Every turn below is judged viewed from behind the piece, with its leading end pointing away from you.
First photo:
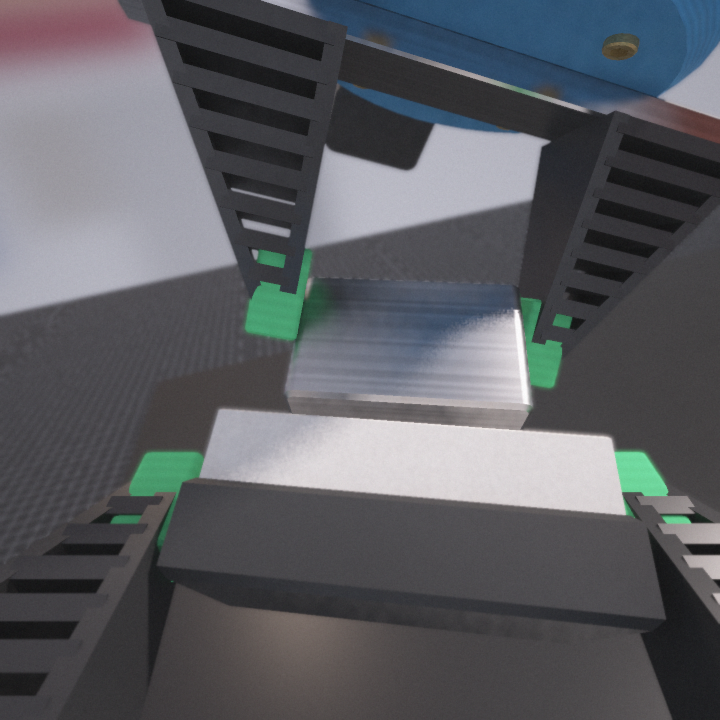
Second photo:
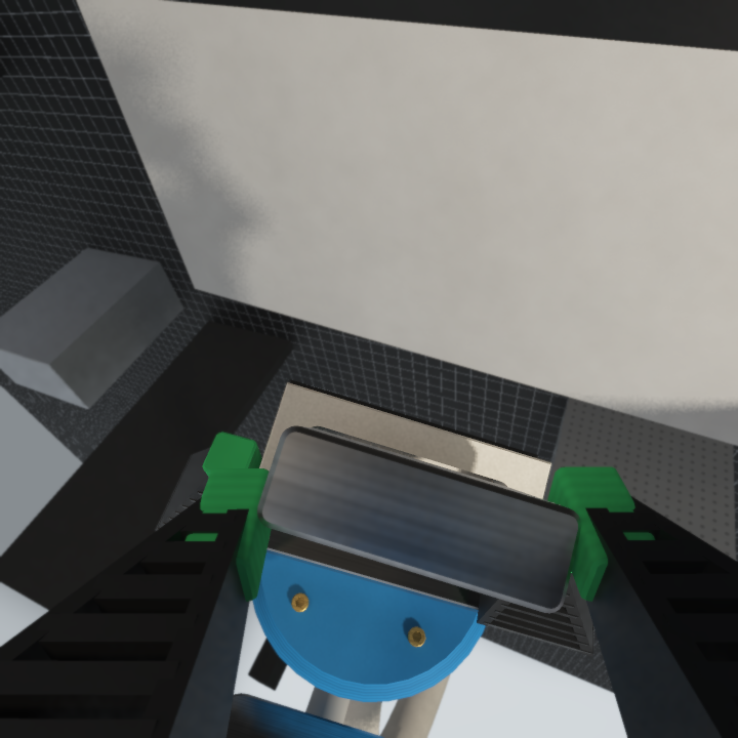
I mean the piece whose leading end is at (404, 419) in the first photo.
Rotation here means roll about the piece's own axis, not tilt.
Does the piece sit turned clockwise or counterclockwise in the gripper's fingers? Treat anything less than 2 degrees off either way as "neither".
Clockwise
